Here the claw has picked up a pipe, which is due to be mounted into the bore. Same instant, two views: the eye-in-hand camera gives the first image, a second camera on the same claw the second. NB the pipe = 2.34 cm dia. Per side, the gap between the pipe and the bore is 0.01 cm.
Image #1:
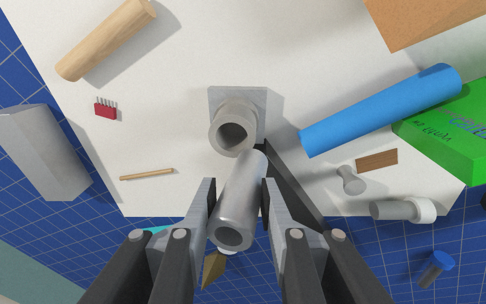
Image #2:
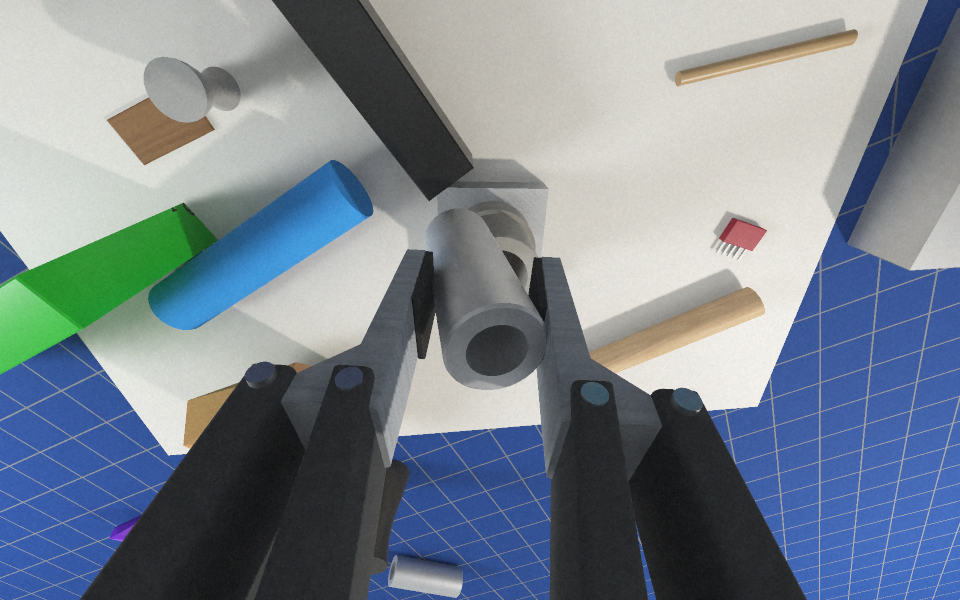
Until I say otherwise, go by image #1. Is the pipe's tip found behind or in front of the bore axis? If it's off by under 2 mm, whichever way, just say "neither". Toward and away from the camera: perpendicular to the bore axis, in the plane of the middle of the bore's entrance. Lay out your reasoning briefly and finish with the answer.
Image #1: tip at x=252, y=162, bore at x=231, y=137
Image #2: tip at x=457, y=240, bore at x=497, y=278
Let g be the gap along the axis, d the offset away from image #1's camera, and s the offset to the right in image #1
s ≈ 17.8 mm
In image #1 it looks 13.2 mm out along the axis: 0.46 g + 0.88 d - 0.12 s = 13.2
In image #2 it looks -15.8 mm out along the axis: 0.46 g - 0.84 d - 0.3 s = -15.8
Solving: g = 4.6 mm, d = 15.0 mm
Answer: Behind
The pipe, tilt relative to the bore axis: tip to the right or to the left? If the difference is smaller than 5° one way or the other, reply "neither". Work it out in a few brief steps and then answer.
Tip at x=252, y=162
50 mm back along its center line: x=235, y=213
If it were straight, that would be at x=249, y=215
The difference has a component of 13.5 px to the left
At about 1.91 px/mm, that's 13.5 / 1.91 = 7.1 mm
Its tail end leans asin(7.1 / 50) = 8° that way, so its tip points to the right
Answer: Right
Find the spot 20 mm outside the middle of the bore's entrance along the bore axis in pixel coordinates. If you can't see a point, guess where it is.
x=227, y=151
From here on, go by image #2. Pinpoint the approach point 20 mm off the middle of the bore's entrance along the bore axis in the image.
x=502, y=304
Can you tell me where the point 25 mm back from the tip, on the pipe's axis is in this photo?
x=468, y=271
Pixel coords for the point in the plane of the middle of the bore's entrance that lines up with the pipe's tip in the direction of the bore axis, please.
x=457, y=235
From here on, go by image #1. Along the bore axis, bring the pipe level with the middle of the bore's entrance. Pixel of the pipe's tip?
x=252, y=158
